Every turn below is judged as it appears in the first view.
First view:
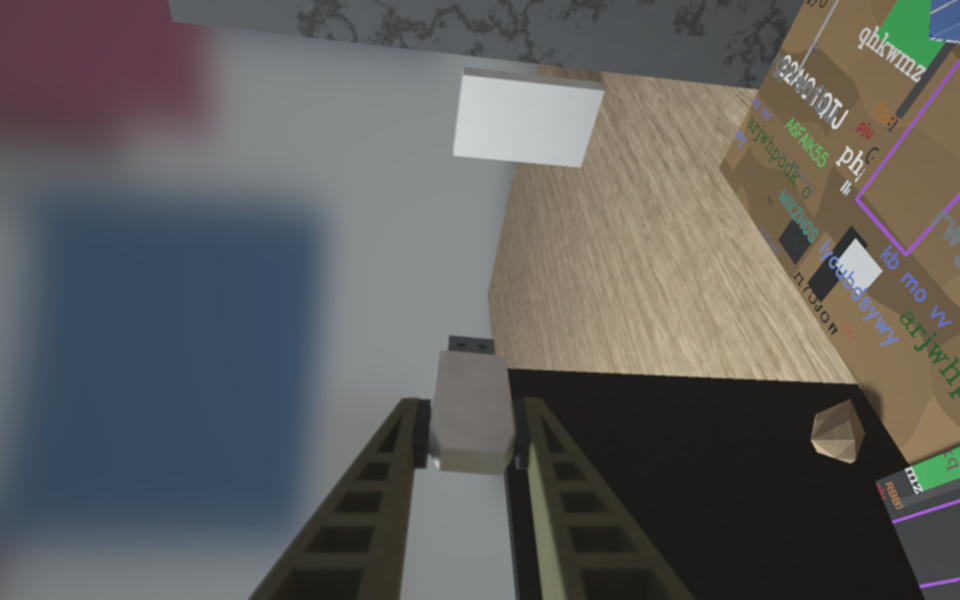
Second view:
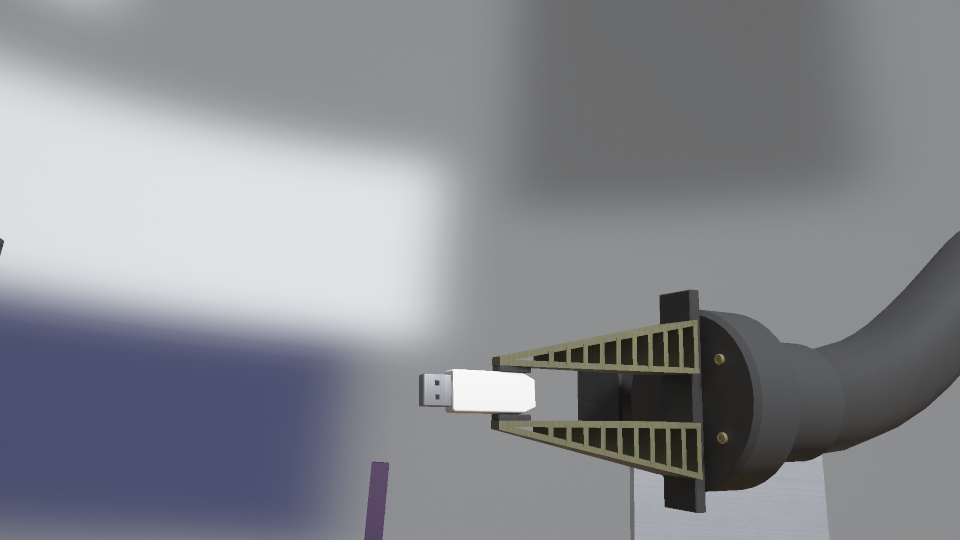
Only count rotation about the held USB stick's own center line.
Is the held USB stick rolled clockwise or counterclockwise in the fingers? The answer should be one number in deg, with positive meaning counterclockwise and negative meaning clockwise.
-6
